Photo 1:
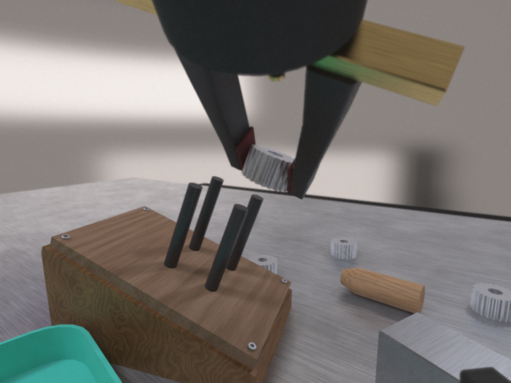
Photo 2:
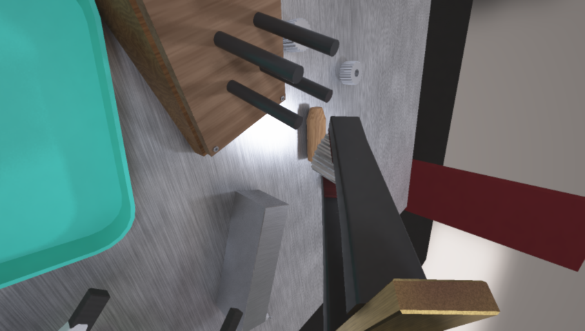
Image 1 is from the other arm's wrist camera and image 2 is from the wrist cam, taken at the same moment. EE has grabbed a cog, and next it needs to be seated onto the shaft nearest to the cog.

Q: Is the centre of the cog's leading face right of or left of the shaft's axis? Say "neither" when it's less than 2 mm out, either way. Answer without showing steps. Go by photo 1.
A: Right

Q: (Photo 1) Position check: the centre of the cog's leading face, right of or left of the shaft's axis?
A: Right

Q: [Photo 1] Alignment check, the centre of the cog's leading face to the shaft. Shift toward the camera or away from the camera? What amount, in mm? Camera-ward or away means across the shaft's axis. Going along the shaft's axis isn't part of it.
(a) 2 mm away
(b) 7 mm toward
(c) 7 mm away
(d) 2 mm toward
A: a
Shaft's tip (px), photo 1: (241, 207)
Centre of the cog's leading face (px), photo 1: (265, 180)
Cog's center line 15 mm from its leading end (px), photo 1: (274, 157)
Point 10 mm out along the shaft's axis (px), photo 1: (246, 192)
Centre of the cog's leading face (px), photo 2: (325, 148)
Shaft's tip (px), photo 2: (298, 123)
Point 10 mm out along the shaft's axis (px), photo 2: (311, 130)
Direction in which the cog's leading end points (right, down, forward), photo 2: [-0.77, -0.50, 0.39]
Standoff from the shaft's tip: 22 mm
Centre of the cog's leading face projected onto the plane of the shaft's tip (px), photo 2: (297, 132)
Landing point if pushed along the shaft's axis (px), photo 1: (252, 213)

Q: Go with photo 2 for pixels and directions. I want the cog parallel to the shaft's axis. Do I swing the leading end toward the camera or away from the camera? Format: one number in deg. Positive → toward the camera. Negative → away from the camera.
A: 0
